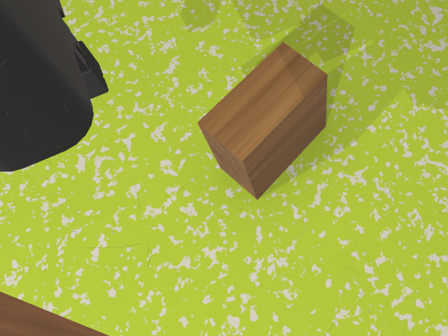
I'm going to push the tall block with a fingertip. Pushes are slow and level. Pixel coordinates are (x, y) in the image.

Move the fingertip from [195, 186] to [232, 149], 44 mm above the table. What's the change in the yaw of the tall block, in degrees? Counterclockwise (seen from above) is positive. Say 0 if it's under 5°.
0
